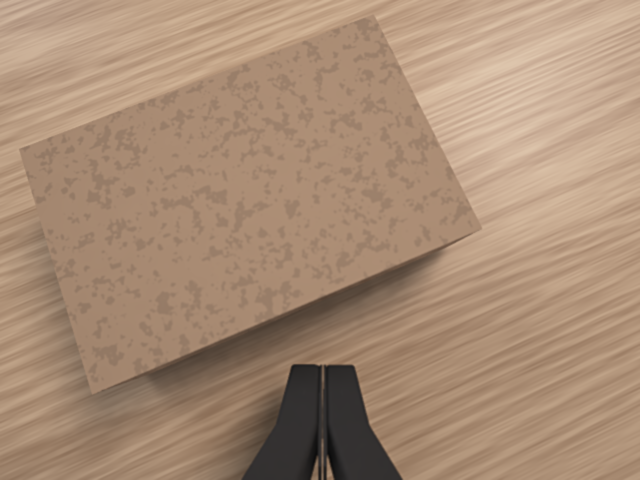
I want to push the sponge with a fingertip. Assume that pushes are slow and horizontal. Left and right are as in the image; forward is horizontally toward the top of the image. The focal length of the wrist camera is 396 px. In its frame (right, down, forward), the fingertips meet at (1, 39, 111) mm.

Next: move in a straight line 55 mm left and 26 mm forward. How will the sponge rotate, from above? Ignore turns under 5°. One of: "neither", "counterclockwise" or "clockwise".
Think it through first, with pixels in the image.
The push goes from (322, 379) to (134, 287).
In the image, it goes mostly left.
The center of mass is at (254, 203).
The push's line passes below the center of mass.
Pushing left, below the center of mass, turns it clockwise.
Answer: clockwise
